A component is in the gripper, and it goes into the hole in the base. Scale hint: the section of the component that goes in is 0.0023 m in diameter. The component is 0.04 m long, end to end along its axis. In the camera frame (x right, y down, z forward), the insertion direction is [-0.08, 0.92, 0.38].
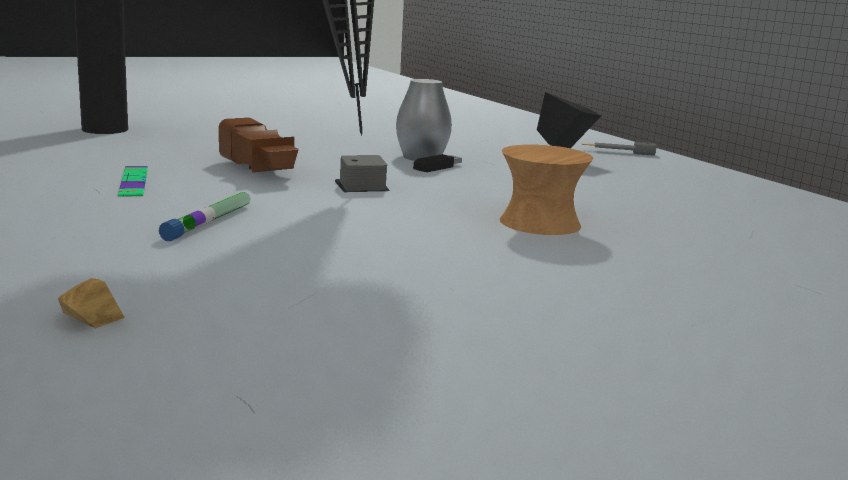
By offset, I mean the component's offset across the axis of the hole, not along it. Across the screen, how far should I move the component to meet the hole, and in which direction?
4.5 mm to the left
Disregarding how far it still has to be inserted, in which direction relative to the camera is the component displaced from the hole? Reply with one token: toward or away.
away
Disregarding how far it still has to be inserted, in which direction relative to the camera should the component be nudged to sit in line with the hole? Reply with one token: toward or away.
toward
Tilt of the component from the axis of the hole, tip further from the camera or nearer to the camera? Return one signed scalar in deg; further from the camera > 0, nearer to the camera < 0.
-6
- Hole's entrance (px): (354, 160)
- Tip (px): (361, 136)
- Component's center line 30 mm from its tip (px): (357, 96)
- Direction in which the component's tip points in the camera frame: [0.08, 0.95, 0.29]
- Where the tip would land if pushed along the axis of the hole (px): (360, 157)
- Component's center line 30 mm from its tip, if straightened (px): (363, 97)
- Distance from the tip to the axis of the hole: 0.0104 m
